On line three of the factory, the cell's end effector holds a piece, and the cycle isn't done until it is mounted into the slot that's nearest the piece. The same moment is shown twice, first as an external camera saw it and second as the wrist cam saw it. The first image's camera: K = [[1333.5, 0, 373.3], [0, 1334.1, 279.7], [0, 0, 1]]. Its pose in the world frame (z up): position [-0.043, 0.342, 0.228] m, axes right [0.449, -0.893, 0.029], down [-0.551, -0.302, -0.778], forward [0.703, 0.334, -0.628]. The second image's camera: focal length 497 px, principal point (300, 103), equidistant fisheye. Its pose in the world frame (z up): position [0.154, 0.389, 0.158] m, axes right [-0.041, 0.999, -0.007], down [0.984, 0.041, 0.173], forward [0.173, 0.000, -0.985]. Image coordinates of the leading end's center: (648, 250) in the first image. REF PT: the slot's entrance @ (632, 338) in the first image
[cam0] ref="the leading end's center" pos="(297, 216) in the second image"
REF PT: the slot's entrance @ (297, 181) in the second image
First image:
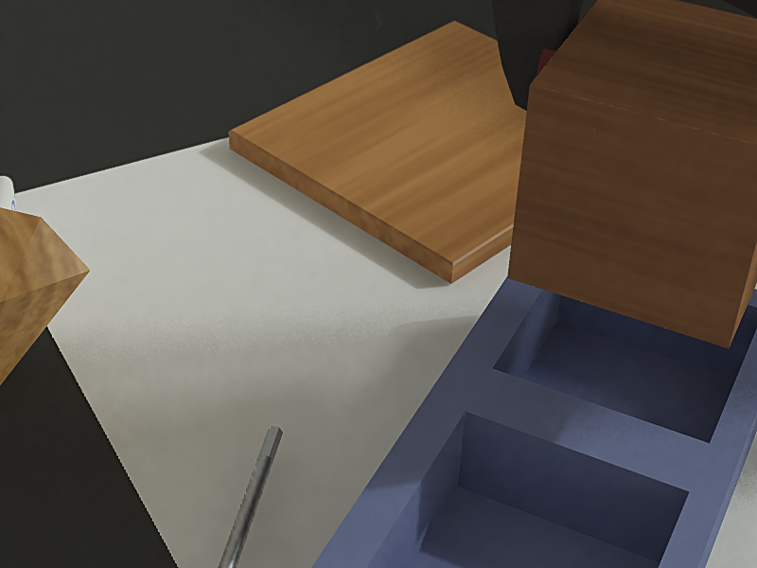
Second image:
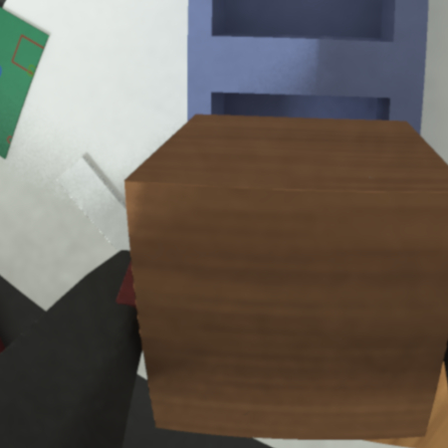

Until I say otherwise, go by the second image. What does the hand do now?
It's lined up and straight, so push it straight in.
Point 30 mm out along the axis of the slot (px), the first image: (652, 238)
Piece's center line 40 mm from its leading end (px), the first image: (679, 98)
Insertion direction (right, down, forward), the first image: [-0.03, 0.78, 0.63]
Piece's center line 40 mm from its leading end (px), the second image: (294, 305)
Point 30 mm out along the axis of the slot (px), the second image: (296, 221)
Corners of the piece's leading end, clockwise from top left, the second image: (195, 113), (406, 120), (388, 302), (201, 296)
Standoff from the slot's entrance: 26.3 mm
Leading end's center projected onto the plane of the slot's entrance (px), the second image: (298, 181)
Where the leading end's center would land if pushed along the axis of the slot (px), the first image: (631, 337)
